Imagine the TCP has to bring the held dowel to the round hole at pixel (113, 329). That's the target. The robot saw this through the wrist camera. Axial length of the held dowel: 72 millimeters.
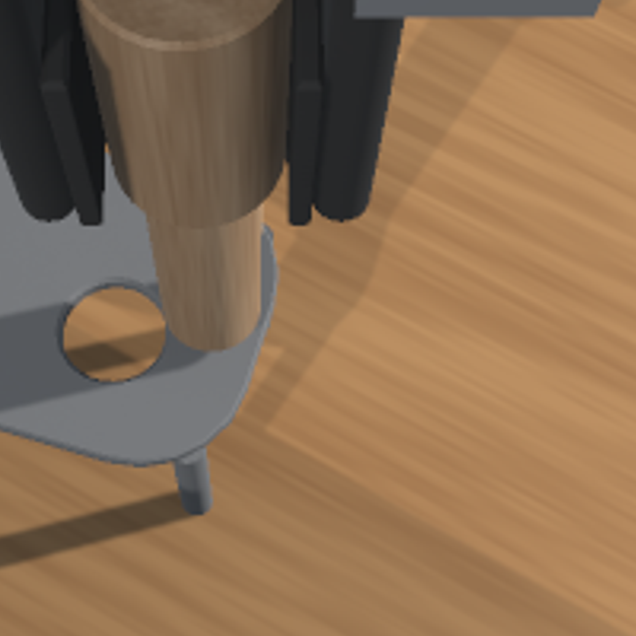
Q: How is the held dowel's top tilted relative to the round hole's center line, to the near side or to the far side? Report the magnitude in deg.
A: far side, 1 deg
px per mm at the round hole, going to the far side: 6.7

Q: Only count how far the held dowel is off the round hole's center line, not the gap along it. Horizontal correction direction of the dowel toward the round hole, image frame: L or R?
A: L
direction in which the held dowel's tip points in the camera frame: [0.00, 0.27, 0.96]
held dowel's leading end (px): [211, 305]
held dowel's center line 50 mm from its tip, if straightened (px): [195, 106]
